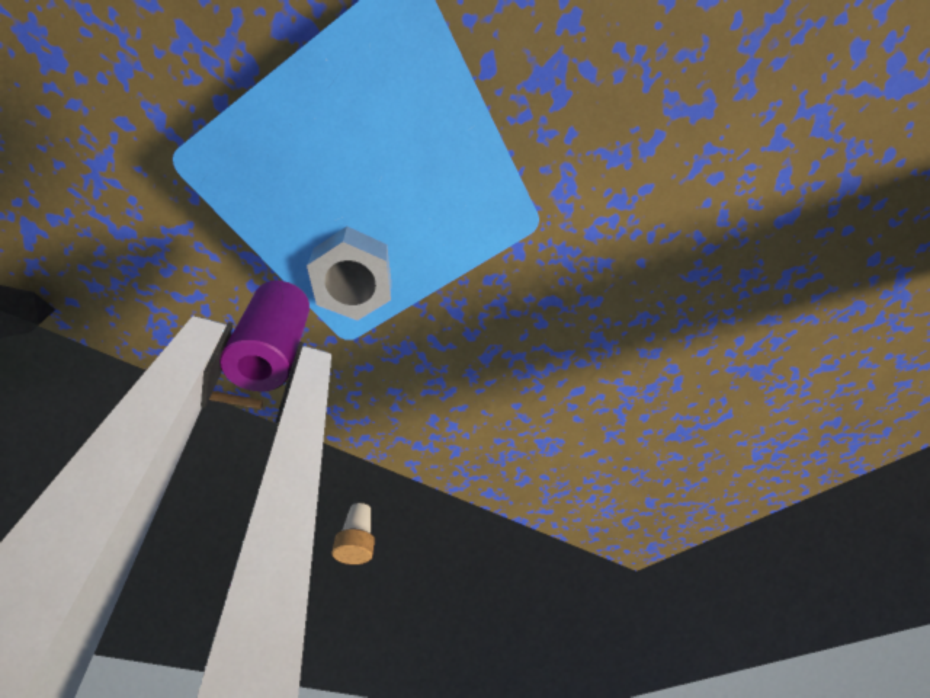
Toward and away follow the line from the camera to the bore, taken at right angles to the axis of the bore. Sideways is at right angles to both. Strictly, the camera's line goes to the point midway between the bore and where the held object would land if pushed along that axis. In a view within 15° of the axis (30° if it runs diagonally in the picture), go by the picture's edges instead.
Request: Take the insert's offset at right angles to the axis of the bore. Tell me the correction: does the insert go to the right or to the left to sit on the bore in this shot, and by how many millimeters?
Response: To the right, 16.3 millimeters
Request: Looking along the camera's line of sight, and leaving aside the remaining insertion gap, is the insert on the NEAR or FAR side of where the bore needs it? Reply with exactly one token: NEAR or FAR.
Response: NEAR
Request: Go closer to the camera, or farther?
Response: Farther.
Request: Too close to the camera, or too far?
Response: Too close.
